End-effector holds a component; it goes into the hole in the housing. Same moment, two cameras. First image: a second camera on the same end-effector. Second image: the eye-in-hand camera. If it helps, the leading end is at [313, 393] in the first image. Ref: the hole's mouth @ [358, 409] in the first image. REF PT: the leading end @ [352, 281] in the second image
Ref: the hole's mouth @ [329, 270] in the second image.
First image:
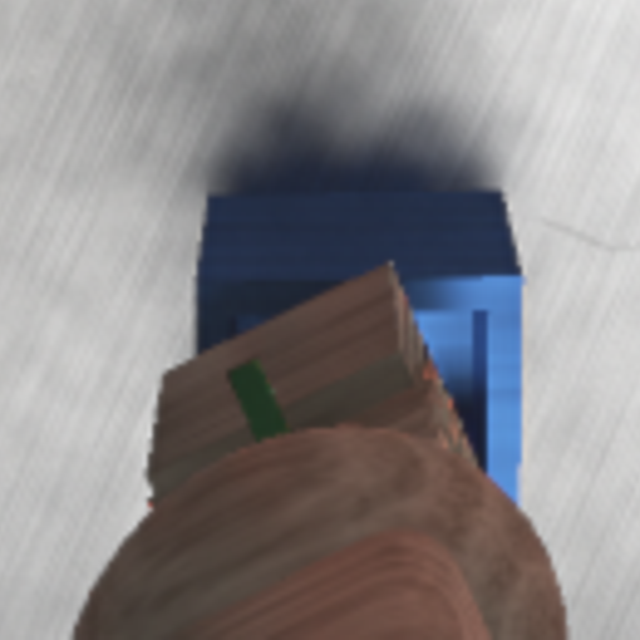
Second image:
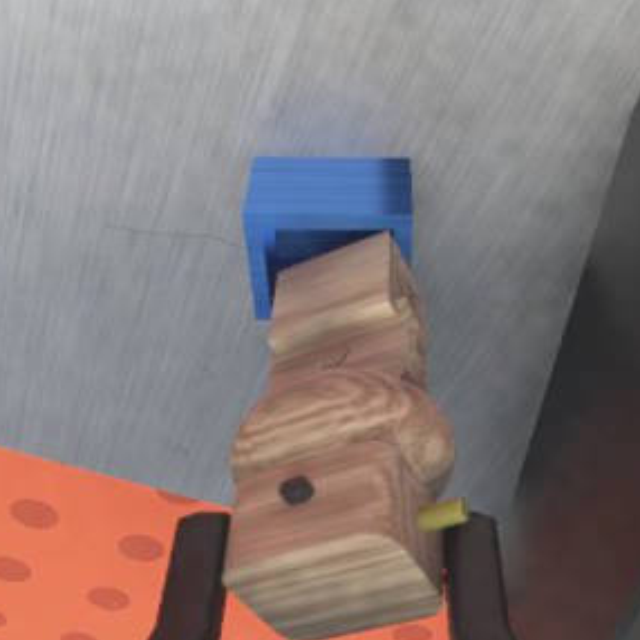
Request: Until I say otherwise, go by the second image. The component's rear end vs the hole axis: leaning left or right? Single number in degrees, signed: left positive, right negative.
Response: +0.3
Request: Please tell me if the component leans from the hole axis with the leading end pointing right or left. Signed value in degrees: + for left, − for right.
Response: -0.3
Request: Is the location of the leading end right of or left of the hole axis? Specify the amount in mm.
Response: Right, 3.9 mm
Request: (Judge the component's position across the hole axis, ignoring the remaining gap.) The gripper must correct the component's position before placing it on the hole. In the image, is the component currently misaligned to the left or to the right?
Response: To the right
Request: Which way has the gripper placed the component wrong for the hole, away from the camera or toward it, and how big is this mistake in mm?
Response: Away from the camera, 1.5 mm.
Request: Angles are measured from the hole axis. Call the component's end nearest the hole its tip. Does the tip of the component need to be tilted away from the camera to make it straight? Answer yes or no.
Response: yes
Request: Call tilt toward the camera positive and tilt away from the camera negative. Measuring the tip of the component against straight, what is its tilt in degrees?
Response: +2.8°
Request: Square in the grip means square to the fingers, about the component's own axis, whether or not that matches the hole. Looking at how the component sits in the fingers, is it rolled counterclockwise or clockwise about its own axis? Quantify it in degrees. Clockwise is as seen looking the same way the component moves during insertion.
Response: Counterclockwise, 24.8 degrees
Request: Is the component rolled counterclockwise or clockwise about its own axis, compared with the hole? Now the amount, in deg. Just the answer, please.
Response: Counterclockwise, 24.7 degrees
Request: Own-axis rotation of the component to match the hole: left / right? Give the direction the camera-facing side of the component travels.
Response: Right
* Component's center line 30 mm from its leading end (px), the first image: [315, 595]
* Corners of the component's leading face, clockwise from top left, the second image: [282, 269], [387, 230], [420, 292], [320, 327]
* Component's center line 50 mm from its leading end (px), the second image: [339, 518]
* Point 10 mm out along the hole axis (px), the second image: [327, 306]
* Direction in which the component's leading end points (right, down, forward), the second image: [0.02, -0.76, 0.65]
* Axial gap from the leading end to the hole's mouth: 0.7 mm
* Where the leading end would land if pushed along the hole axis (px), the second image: [352, 279]
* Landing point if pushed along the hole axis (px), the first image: [313, 389]
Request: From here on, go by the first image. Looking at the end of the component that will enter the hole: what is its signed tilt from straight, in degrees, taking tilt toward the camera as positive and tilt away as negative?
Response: -2.7°
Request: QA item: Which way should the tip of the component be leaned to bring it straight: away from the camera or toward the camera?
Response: The tip should be leaned 2.7° toward the camera.
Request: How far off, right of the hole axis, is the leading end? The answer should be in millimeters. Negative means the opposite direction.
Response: -3.8
